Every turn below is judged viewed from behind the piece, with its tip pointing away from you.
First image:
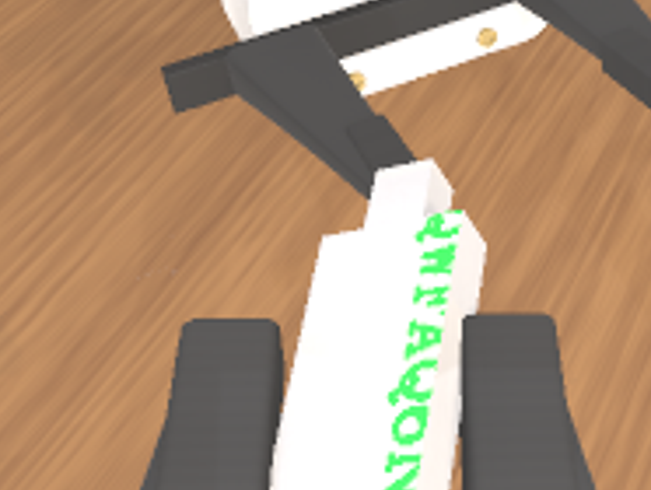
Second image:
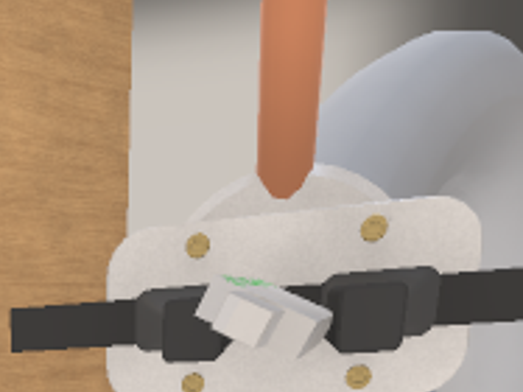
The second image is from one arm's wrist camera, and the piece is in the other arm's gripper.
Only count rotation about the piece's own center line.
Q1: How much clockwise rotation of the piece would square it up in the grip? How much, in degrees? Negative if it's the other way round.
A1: 27
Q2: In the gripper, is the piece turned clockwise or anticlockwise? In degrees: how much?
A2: anticlockwise, 27 degrees
